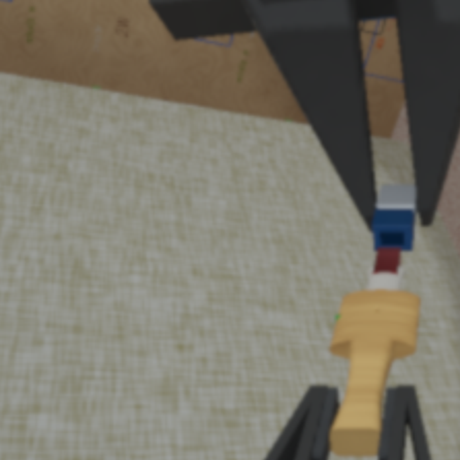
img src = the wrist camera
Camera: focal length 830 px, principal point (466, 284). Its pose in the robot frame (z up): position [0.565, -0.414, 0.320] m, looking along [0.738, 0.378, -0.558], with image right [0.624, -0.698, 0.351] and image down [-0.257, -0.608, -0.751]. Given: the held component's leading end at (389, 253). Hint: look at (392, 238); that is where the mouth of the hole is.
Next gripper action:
It's lined up and straight, so guide it straight in.
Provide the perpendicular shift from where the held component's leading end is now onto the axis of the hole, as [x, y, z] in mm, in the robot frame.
[0.0, 0.0, 0.0]
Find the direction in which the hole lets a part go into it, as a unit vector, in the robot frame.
[0.77, 0.63, -0.12]
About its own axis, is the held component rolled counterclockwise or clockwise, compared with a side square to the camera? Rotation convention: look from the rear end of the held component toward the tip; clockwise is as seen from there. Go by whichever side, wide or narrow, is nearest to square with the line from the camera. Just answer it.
counterclockwise
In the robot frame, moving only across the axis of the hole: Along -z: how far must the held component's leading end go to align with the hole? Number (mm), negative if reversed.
0.0
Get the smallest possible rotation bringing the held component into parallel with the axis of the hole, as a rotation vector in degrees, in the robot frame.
[0, 0, 0]
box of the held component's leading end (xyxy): [377, 247, 401, 259]
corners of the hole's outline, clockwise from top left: (379, 232), (404, 232), (404, 245), (380, 245)
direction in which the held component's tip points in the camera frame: [0.00, -0.49, 0.87]
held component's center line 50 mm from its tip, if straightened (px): (363, 400)
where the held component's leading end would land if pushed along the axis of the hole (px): (392, 238)
